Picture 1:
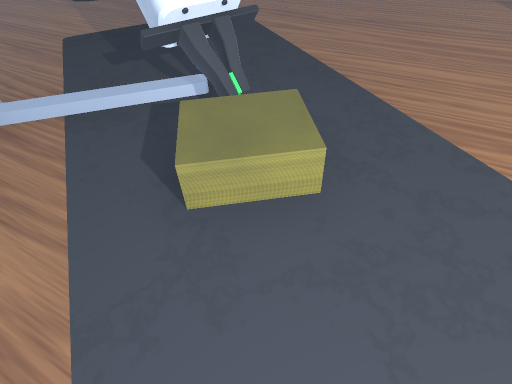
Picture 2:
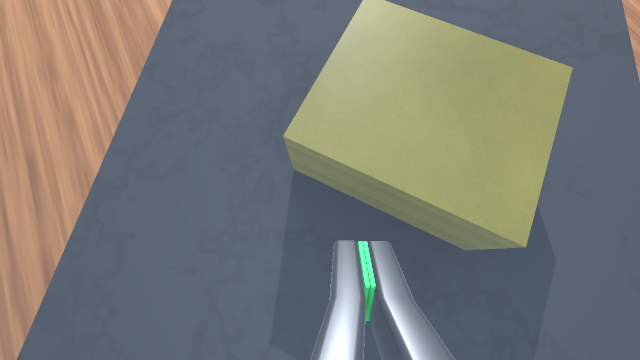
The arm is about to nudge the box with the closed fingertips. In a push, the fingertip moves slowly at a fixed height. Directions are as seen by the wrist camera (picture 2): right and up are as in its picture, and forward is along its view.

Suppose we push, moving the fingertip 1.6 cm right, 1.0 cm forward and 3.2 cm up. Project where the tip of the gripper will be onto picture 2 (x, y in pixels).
[395, 171]

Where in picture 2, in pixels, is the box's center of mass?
[416, 124]

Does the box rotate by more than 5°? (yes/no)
no

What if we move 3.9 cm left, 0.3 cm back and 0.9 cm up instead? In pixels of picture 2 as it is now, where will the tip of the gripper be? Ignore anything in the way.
[251, 237]

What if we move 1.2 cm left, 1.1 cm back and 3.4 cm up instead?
[327, 162]
